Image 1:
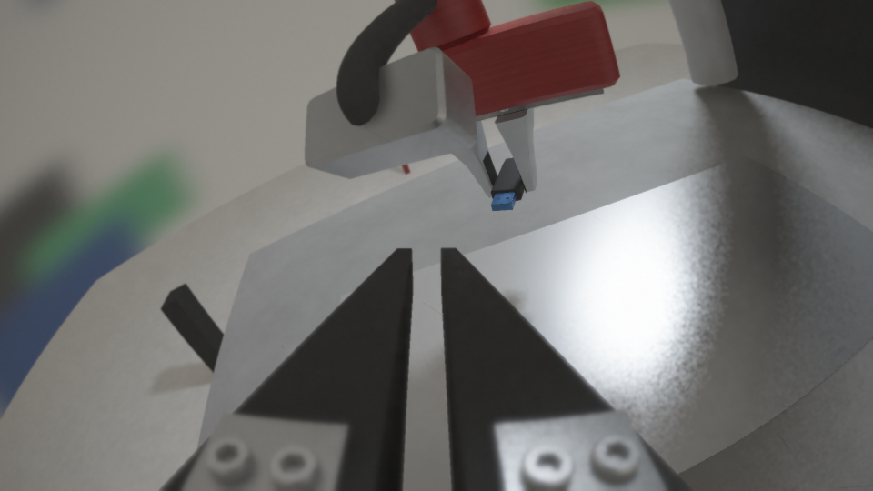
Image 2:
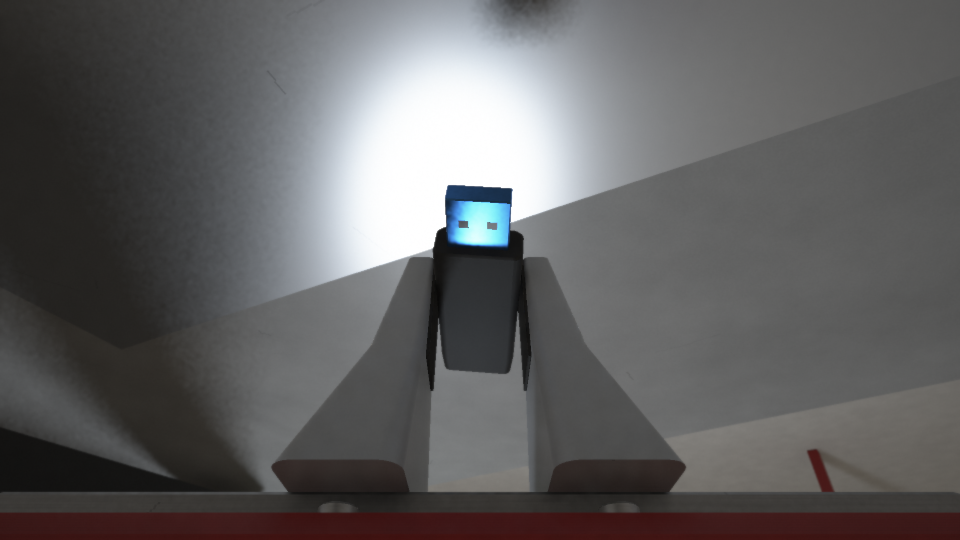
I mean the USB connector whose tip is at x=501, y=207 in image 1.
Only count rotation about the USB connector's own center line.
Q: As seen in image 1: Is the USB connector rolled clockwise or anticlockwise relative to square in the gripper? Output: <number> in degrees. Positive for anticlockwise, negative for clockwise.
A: -4.9
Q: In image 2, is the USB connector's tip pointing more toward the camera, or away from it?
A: toward
